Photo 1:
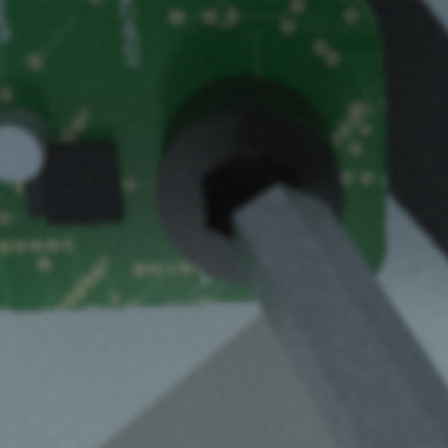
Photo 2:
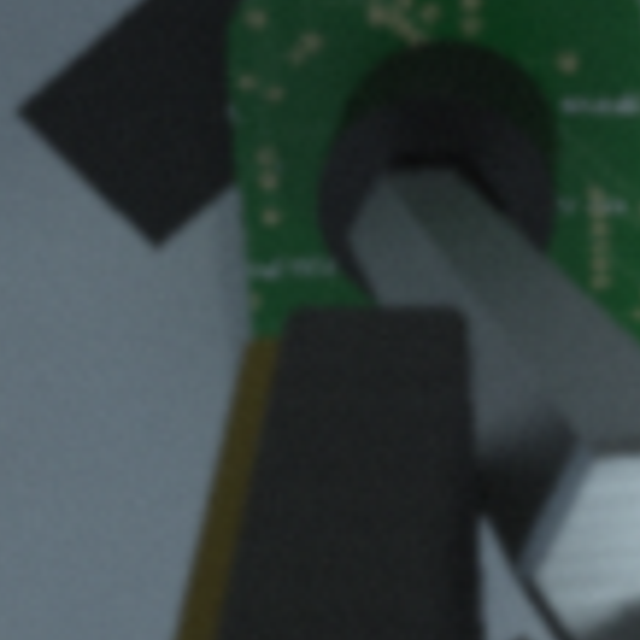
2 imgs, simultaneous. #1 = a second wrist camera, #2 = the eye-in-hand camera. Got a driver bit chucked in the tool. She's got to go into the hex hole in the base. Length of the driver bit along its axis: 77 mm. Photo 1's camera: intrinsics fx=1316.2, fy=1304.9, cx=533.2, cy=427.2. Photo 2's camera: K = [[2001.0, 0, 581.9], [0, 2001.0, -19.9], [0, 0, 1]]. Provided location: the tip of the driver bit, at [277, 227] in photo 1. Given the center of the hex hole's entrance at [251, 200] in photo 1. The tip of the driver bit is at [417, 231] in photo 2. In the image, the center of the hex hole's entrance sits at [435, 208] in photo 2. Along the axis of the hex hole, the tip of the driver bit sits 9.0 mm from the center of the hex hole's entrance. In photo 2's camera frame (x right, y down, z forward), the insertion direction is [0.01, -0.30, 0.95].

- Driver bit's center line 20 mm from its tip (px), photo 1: [354, 352]
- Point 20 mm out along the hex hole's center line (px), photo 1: [254, 279]
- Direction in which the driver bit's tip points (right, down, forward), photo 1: [-0.44, -0.62, 0.65]
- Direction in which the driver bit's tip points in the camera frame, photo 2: [-0.19, -0.02, 0.98]
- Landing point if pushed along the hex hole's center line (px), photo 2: [428, 181]
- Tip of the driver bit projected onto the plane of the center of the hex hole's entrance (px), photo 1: [274, 195]
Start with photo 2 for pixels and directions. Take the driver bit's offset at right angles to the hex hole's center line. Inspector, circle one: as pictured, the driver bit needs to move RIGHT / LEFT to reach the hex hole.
Right
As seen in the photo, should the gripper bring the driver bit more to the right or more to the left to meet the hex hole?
It should bring it more to the right.
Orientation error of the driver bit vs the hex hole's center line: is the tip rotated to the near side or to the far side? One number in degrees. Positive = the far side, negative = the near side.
+18
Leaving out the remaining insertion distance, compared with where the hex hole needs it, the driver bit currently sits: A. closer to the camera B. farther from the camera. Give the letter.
A
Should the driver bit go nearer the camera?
No
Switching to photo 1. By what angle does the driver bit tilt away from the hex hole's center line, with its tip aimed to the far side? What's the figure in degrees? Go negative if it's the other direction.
-12
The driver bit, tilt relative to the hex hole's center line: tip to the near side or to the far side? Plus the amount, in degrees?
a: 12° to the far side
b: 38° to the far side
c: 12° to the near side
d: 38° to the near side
c
